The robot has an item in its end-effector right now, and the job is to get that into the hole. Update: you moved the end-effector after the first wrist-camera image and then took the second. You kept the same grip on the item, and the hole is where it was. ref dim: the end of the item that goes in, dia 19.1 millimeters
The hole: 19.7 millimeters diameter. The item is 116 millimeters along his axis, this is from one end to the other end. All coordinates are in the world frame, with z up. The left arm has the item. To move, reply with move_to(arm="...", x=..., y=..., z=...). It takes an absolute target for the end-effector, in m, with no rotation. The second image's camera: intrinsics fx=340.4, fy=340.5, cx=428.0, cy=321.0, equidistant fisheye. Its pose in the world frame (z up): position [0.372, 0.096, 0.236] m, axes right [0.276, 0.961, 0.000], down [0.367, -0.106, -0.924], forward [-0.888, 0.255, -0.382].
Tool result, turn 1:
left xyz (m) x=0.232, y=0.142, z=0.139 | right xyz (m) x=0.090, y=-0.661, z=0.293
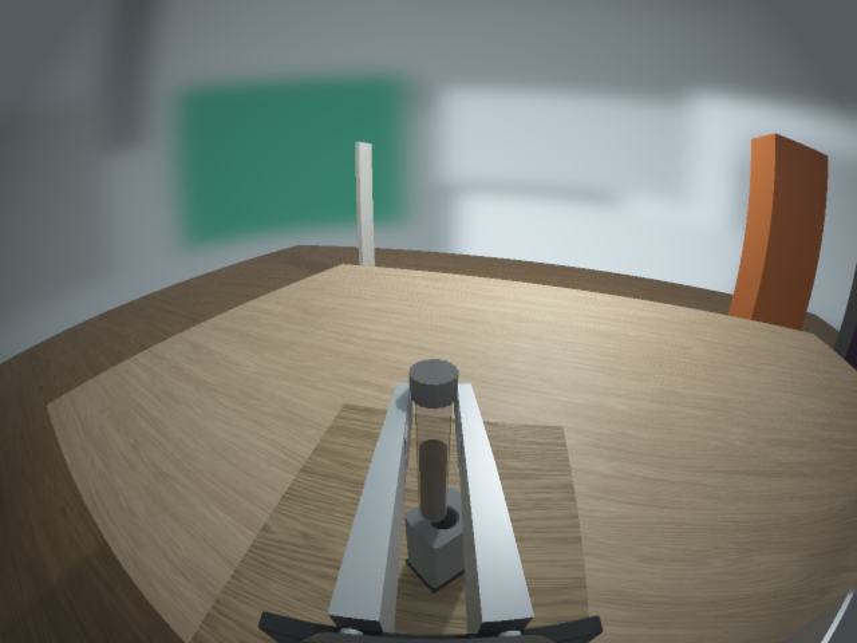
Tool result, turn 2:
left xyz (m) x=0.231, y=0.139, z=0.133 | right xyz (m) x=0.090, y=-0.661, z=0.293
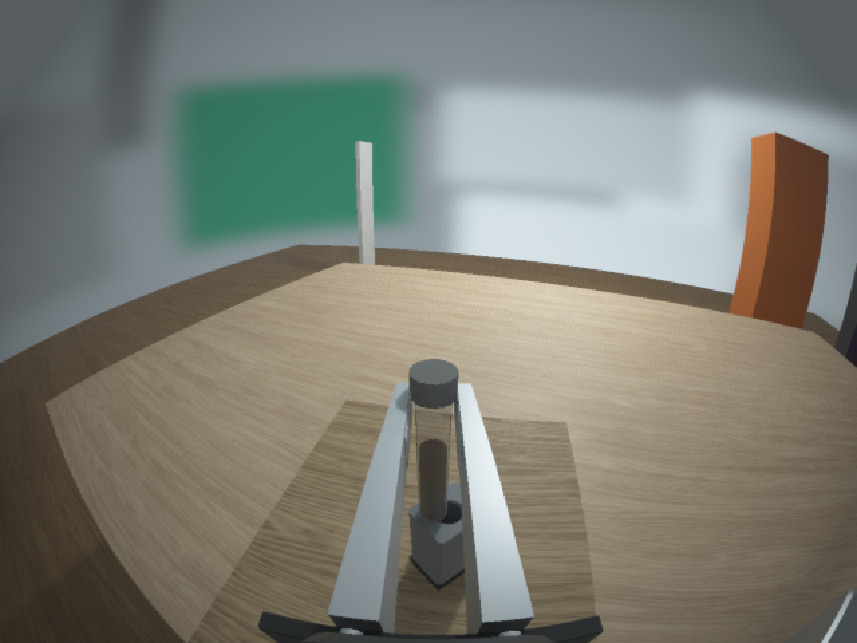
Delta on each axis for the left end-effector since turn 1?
x=-0.001, y=-0.003, z=-0.006
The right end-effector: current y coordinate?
-0.661 m
